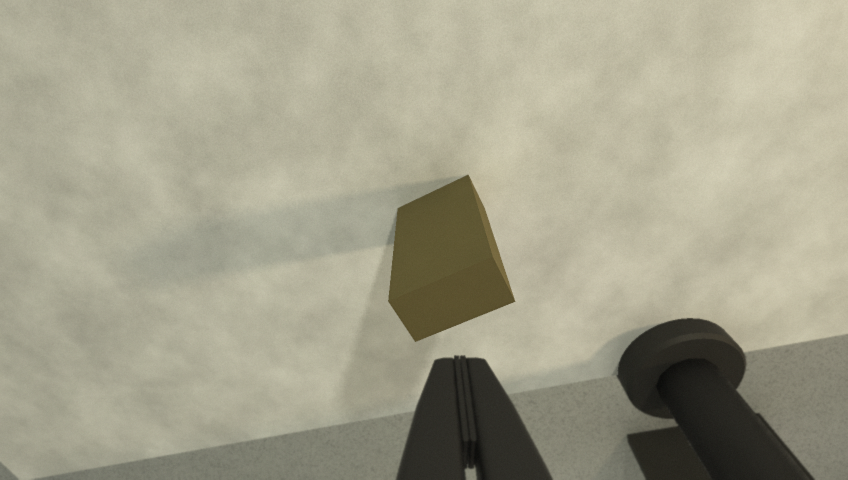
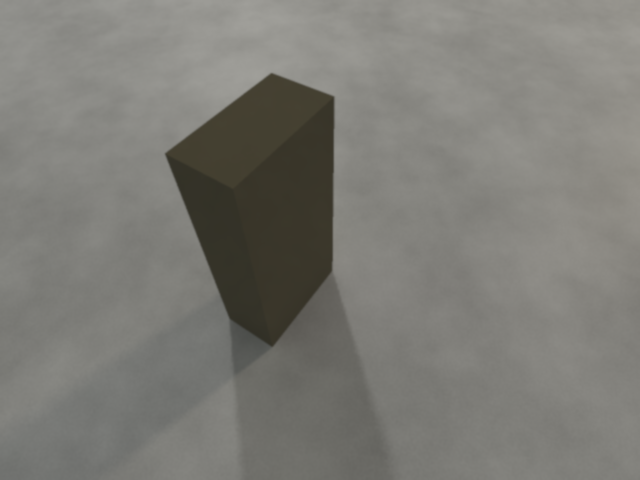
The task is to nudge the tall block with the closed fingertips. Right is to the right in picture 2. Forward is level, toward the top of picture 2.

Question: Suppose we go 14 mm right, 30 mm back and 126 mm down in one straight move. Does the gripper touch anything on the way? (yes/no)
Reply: yes
